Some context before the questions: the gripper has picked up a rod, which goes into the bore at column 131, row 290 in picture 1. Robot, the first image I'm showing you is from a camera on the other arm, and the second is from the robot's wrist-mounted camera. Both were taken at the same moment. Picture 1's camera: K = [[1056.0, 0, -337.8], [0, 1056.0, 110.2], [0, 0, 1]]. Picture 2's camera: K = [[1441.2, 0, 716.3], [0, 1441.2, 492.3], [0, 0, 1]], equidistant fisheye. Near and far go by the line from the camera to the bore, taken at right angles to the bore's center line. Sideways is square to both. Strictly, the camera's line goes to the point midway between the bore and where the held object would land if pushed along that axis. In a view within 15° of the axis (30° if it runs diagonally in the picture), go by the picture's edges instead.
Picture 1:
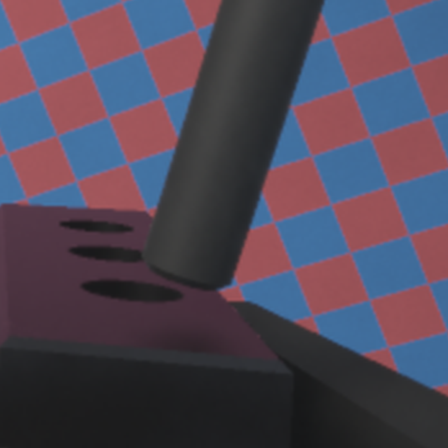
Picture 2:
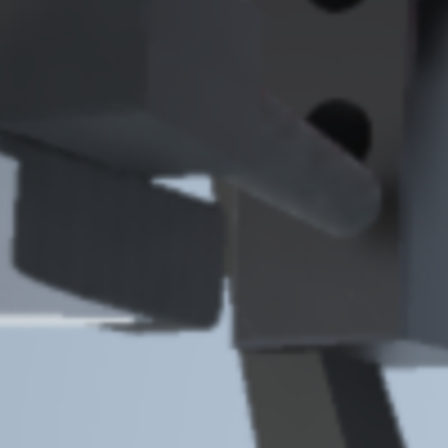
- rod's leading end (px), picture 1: (183, 278)
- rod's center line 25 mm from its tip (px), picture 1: (264, 22)
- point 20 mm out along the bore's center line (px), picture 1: (139, 98)
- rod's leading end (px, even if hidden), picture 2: (347, 200)
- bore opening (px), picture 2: (333, 140)
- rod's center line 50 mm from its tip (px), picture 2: (209, 114)
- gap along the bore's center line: 3.2 mm
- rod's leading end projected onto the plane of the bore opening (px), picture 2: (359, 206)
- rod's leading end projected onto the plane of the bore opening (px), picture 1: (181, 311)

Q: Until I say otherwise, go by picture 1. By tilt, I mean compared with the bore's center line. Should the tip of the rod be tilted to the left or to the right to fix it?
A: The tip should be tilted to the right.

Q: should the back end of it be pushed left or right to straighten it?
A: left

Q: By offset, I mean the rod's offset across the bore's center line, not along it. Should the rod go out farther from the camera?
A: Yes

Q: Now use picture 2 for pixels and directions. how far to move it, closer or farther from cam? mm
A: farther, 6.6 mm

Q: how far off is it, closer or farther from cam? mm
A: closer, 6.6 mm
